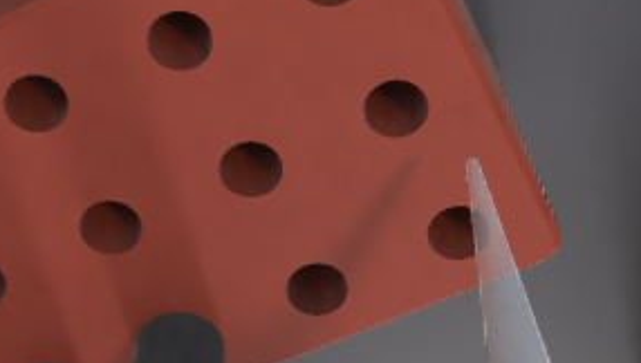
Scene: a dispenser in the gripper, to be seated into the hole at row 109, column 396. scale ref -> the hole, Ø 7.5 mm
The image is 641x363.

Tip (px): (472, 163)
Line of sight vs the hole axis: 31°
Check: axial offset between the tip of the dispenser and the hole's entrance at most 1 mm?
No
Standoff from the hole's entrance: 11.8 mm
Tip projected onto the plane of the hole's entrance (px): (454, 106)
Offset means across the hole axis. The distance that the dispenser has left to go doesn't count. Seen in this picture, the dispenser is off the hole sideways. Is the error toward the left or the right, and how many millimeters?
Toward the right, 6.5 mm
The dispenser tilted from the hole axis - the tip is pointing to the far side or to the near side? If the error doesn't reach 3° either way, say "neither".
Near side
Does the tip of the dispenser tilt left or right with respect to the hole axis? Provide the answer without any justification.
Right
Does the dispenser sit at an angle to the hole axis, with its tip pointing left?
No
